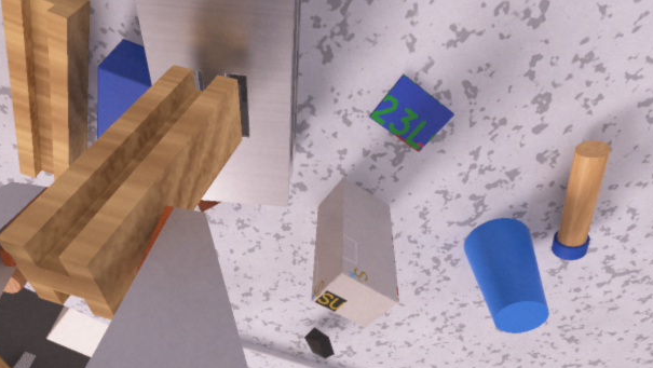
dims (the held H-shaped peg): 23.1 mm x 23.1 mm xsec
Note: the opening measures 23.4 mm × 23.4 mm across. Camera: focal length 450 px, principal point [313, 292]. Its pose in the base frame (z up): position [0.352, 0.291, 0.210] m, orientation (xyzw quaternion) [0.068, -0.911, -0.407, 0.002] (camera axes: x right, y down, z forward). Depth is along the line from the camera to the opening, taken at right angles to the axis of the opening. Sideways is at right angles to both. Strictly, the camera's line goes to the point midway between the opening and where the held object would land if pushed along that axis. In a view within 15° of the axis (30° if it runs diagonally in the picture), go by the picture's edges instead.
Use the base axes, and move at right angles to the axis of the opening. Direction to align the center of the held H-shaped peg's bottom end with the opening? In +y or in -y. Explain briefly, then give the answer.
Move right ≈ 2.4 mm, along [-0.92, 0.39, 0.00]
Move away from the camera ≈ 4.5 mm, along [0.39, 0.92, 0.00]
y: 2.4 × 0.39 + 4.5 × 0.92 = 5.1 mm
=> +y

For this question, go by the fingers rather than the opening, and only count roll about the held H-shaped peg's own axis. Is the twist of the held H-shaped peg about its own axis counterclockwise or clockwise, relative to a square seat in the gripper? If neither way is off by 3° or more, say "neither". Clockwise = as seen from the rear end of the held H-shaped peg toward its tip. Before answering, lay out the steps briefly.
Across its tip, its midline runs from [179, 97] to [239, 111]
Square in the fingers, that would run from [178, 94] to [240, 114]
So it's rolled about 6° counterclockwise
=> Counterclockwise

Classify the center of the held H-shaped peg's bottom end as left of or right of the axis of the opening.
Left

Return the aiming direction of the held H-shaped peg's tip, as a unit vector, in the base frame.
[-0.23, -0.11, -0.97]

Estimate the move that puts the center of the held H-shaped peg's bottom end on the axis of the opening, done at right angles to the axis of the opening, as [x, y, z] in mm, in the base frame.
[-0.4, 5.0, 0.0]

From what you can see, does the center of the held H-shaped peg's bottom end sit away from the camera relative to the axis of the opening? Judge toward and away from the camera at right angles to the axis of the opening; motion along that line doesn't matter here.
No

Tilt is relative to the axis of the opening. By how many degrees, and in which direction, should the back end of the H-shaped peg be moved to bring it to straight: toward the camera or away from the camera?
11°, toward the camera

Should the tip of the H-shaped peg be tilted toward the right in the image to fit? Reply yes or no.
no

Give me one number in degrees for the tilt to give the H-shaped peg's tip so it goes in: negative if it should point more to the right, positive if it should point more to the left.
+10°

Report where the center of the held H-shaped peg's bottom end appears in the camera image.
[209, 104]

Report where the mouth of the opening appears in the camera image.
[216, 105]

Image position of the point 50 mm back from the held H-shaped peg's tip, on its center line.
[134, 194]

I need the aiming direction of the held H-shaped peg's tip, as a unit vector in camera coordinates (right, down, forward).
[0.30, -0.76, 0.58]

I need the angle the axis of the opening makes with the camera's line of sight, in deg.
29°

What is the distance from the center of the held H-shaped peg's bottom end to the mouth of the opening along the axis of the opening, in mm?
10.1 mm

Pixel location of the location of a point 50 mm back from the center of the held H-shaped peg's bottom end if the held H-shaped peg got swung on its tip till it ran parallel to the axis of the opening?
[172, 187]

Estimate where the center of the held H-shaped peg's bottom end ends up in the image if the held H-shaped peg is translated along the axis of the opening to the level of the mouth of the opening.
[215, 91]
